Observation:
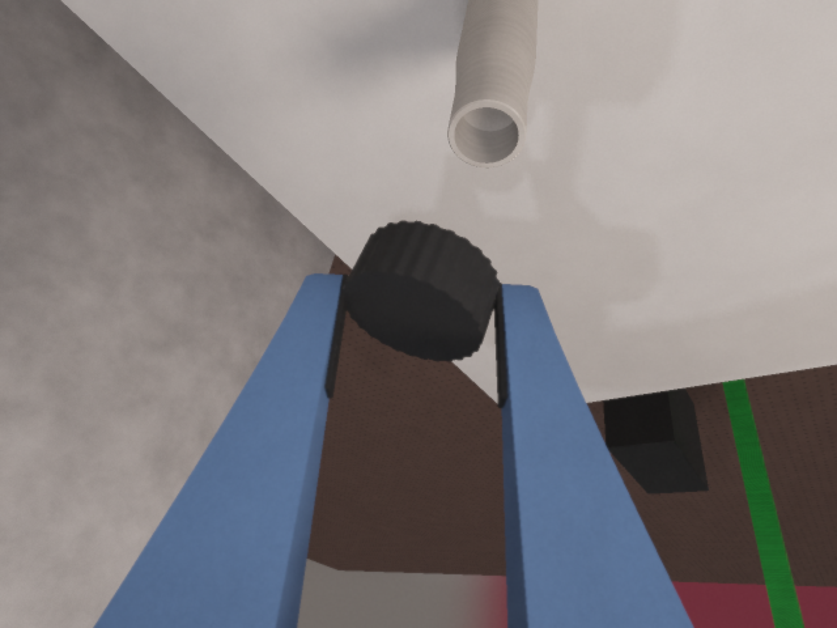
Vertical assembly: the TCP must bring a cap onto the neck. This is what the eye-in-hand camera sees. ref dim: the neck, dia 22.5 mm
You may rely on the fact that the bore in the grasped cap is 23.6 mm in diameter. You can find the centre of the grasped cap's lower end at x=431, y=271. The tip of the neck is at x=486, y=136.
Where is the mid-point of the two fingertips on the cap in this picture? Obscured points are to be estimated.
x=421, y=284

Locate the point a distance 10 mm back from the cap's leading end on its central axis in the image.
x=414, y=309

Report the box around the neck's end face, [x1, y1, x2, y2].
[449, 102, 524, 167]

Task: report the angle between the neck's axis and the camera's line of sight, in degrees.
35°

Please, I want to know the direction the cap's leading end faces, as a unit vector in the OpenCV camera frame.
[0.33, -0.79, 0.51]

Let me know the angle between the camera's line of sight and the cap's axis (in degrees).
55°

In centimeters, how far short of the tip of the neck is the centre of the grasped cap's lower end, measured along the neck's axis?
6.0 cm

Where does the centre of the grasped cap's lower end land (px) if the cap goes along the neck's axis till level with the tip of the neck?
x=461, y=106

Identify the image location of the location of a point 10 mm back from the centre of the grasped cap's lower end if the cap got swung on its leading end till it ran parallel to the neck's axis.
x=424, y=310

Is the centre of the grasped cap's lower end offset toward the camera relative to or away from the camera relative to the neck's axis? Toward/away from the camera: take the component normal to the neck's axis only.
Toward

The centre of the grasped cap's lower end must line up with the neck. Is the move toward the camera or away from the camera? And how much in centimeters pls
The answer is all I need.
Away, 0.8 cm

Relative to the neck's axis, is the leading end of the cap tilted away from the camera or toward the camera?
Toward

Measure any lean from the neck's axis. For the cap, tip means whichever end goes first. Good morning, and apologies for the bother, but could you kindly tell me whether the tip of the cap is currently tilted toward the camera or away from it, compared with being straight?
Toward

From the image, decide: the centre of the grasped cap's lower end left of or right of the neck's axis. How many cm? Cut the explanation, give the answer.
Left, 0.8 cm

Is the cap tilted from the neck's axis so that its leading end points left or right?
Right
